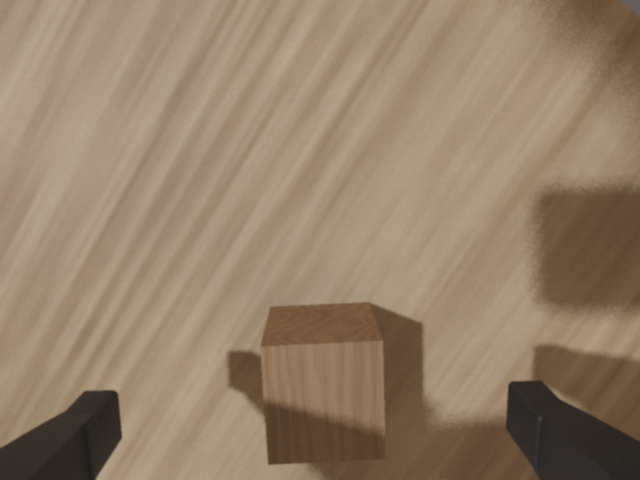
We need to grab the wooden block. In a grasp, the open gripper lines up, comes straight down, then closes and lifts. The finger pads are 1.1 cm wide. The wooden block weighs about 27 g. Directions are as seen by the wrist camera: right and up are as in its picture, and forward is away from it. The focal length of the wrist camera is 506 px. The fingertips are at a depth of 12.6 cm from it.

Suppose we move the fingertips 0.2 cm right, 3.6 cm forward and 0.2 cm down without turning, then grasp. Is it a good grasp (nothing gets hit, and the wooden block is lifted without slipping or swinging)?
Yes.

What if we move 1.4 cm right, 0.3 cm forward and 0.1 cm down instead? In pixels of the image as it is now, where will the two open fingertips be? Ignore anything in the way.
(181, 415) and (557, 406)
